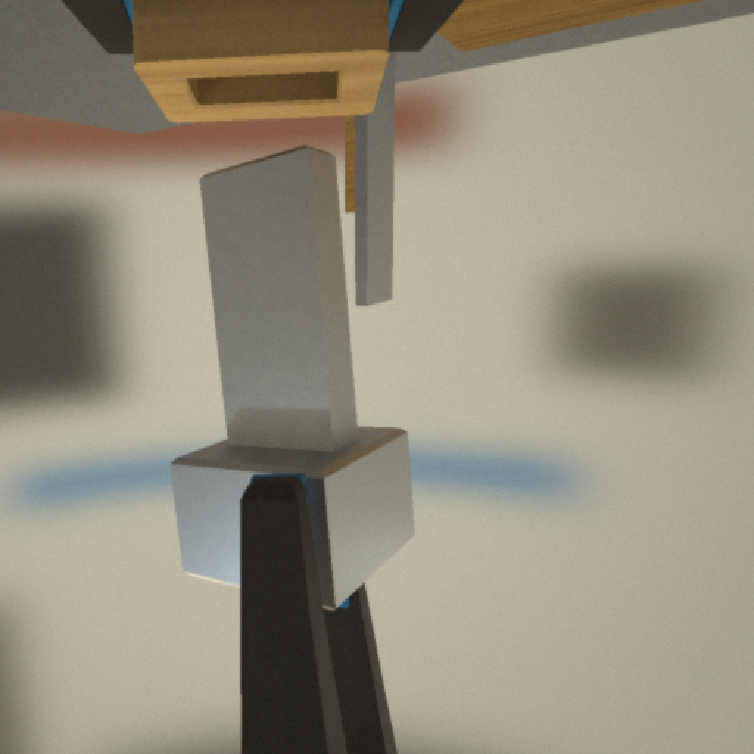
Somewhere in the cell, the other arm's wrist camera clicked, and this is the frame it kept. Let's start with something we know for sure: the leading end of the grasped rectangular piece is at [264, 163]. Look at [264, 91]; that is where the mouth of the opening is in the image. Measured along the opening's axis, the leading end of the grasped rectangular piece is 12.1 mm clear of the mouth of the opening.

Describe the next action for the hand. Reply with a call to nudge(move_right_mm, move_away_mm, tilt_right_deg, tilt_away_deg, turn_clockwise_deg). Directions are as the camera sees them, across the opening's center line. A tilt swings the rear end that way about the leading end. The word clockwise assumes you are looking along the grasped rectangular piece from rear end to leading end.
nudge(0.0, 1.9, -5, -2, 31)
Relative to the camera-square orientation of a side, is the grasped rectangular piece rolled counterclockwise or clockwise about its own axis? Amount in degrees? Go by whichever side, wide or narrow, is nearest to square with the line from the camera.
counterclockwise, 34°
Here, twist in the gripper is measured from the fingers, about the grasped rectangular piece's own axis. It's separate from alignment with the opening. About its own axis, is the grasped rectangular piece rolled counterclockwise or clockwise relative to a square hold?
counterclockwise
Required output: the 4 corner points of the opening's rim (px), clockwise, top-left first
[184, 80], [340, 72], [336, 101], [198, 108]
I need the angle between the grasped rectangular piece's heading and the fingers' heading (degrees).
0°
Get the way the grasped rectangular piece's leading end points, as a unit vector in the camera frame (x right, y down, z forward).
[-0.10, -0.99, -0.11]
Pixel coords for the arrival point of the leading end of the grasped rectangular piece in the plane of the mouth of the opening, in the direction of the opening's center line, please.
[264, 86]
